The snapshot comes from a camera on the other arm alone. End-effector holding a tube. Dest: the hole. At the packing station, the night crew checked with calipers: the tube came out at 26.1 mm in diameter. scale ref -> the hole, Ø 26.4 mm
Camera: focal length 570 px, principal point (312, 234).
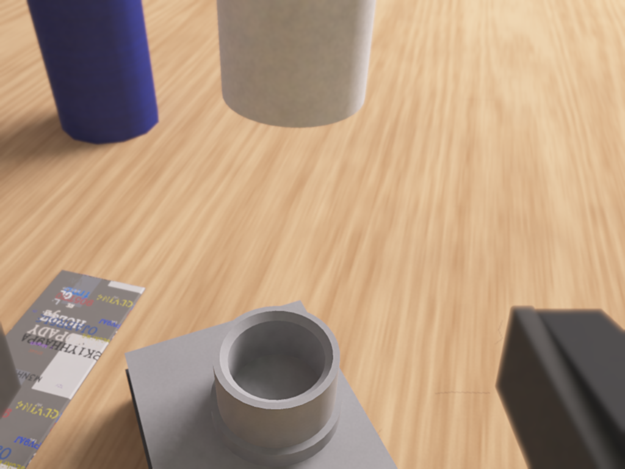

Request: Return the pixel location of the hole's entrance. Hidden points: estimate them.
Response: (276, 353)

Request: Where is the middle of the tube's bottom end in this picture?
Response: (293, 92)

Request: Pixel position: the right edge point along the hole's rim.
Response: (325, 353)

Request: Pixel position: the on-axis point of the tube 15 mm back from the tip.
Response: (296, 8)

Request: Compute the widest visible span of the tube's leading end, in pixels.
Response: 142 px

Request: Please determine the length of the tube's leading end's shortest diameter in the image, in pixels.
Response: 65 px

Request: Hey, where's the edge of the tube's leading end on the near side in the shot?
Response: (294, 127)

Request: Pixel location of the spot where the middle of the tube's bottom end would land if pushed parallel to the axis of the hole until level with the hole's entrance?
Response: (288, 351)

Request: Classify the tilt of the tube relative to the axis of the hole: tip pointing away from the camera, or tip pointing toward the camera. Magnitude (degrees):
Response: 0°

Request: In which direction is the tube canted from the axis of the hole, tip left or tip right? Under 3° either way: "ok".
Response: ok

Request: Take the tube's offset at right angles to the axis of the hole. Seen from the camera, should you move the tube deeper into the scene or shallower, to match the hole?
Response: Shallower
